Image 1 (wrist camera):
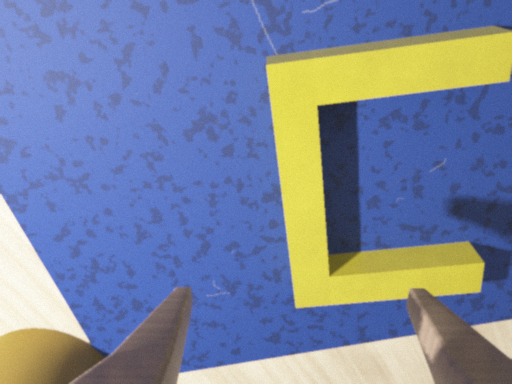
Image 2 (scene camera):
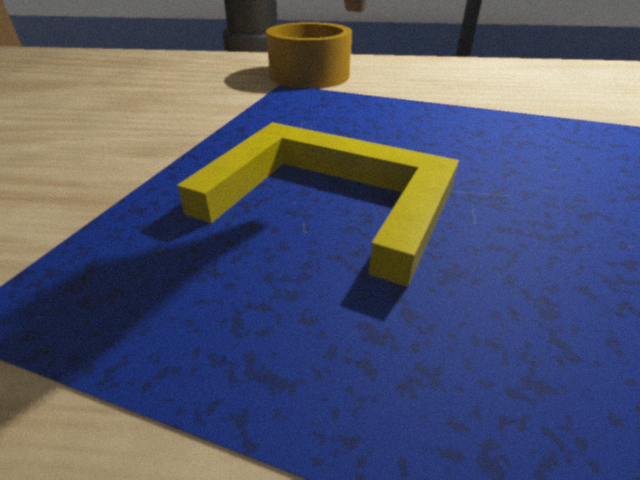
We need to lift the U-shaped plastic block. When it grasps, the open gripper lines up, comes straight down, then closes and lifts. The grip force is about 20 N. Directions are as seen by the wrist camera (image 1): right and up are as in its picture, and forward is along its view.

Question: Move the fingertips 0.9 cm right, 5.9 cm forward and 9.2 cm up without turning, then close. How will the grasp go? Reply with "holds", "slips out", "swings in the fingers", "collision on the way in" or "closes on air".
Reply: collision on the way in

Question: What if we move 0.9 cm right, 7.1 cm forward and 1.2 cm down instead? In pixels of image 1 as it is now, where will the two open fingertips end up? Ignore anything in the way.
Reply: [233, 285] and [375, 285]

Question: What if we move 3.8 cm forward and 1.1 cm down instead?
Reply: [205, 299] and [374, 300]

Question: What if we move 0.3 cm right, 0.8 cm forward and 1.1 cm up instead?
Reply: [204, 259] and [408, 259]

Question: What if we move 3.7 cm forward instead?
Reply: [206, 273] and [376, 274]

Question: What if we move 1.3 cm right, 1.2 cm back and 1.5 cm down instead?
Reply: [230, 357] and [467, 359]

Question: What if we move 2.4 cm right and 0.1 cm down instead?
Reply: [264, 297] and [481, 298]
